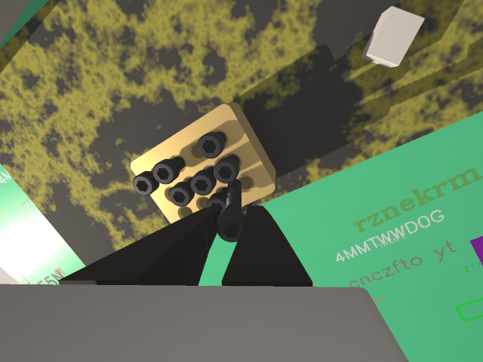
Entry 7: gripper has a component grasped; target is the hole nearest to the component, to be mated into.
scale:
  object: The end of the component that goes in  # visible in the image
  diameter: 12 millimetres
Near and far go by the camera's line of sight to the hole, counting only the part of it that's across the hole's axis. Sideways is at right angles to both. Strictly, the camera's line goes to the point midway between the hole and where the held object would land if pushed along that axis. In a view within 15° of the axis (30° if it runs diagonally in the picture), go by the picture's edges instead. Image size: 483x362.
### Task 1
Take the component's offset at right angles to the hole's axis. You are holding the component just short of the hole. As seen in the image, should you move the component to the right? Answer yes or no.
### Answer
Yes

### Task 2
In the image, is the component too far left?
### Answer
Yes

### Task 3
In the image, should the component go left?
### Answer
No

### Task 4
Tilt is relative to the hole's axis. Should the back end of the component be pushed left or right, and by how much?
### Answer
Left, 9°

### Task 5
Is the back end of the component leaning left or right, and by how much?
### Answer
Right, 9°
